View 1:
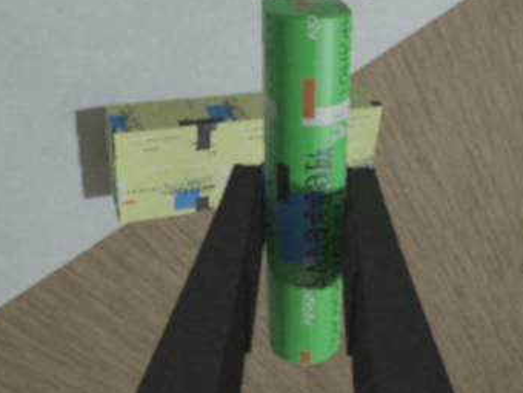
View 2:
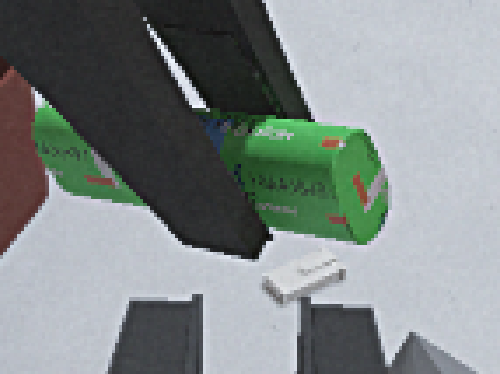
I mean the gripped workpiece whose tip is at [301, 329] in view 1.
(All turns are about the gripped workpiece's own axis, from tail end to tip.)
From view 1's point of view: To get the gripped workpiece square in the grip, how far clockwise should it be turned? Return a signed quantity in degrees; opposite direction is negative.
+8
